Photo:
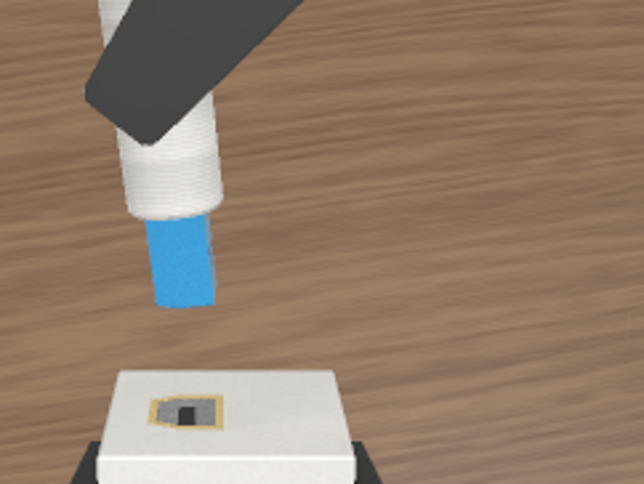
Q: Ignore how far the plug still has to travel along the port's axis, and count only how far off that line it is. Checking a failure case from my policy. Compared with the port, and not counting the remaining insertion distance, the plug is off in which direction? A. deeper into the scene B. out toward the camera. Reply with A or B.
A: A

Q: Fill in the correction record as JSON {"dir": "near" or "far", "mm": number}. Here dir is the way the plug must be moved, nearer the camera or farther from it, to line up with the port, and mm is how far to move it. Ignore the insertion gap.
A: {"dir": "near", "mm": 3}

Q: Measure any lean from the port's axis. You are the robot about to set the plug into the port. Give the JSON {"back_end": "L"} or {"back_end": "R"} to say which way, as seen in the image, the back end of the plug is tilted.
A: {"back_end": "L"}

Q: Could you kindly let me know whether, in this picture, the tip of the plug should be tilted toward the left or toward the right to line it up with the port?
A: The tip should be tilted toward the left.
